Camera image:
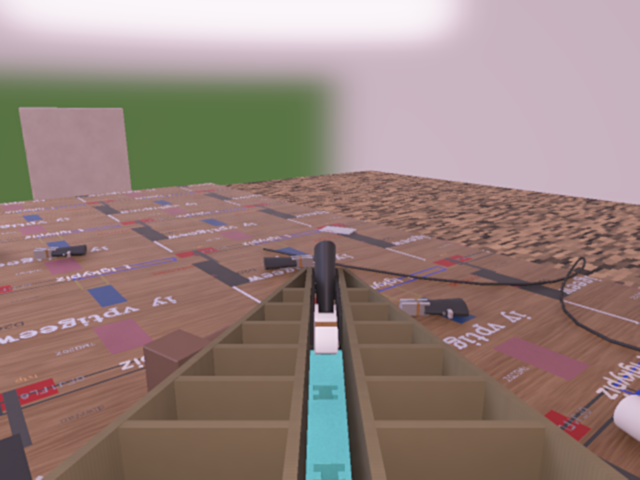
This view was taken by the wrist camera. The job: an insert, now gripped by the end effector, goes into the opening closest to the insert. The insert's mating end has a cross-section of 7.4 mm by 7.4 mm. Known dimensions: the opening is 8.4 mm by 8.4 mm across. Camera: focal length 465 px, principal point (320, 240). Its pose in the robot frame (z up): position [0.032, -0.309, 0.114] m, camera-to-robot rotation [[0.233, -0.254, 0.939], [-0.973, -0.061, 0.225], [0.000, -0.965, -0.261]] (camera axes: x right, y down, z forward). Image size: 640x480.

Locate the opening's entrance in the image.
(325, 392)

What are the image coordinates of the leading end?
(325, 354)

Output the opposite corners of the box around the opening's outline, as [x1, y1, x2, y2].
[313, 385, 338, 399]

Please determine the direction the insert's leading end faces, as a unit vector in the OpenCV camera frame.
[0.01, 0.95, -0.32]

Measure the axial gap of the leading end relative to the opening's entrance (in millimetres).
13.7 mm

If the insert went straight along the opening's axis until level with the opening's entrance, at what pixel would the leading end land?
(325, 389)

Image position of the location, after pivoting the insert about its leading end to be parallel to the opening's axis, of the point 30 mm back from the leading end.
(326, 270)

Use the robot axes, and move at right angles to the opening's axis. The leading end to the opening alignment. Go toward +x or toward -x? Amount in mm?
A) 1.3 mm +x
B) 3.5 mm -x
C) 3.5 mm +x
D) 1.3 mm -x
D

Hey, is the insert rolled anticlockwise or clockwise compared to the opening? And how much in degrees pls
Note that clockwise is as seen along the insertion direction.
Anticlockwise, 2°

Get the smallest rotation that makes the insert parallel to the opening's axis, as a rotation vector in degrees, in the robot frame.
[8, -33, 0]

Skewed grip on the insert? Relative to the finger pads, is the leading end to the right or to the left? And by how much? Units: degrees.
0°

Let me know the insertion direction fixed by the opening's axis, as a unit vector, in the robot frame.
[0.00, 0.00, -1.00]

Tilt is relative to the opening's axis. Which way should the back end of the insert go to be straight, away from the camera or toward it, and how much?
Toward the camera, 34 degrees.

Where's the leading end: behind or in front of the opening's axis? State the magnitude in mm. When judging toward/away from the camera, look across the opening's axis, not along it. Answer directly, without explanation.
Behind, 1.3 mm

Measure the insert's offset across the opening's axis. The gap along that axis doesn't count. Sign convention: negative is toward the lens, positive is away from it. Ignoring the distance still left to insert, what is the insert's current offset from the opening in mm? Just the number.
1.3

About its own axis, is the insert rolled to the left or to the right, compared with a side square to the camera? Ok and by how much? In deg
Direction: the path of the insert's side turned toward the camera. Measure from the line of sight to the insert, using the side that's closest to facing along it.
Right, 3°
